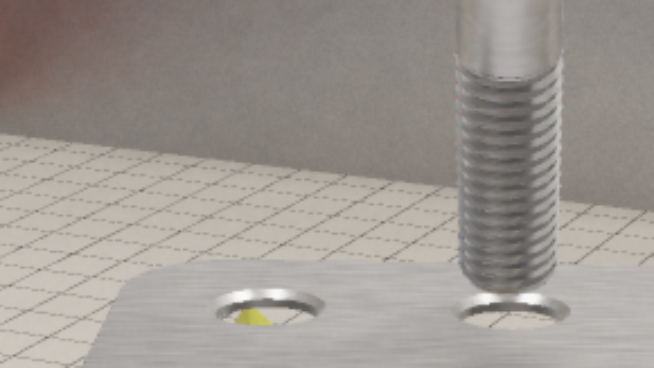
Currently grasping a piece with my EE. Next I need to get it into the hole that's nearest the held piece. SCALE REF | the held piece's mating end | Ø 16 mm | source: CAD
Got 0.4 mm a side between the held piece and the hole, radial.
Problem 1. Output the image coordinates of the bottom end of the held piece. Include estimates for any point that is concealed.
(508, 265)
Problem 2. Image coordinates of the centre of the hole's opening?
(510, 310)
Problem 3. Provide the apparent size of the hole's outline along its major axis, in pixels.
104
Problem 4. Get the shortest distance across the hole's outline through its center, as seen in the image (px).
32
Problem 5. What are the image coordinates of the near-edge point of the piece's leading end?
(507, 296)
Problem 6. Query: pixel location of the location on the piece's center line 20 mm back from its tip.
(508, 164)
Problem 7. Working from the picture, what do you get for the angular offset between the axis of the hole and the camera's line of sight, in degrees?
72
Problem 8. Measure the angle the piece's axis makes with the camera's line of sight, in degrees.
49
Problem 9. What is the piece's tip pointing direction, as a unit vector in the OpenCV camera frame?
[0.02, 0.66, 0.75]
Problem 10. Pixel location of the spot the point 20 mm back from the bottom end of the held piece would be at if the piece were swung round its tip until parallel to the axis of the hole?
(510, 139)
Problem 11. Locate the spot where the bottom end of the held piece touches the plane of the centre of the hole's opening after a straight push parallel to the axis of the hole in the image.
(507, 315)
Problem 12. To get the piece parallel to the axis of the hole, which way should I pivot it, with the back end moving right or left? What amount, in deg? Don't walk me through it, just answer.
1 degree right
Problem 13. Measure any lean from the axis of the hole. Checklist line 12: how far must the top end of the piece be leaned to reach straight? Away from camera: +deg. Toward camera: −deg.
24°
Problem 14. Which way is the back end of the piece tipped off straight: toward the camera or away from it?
The back end is tipped toward the camera.
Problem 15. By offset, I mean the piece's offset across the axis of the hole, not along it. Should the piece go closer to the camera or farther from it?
Farther
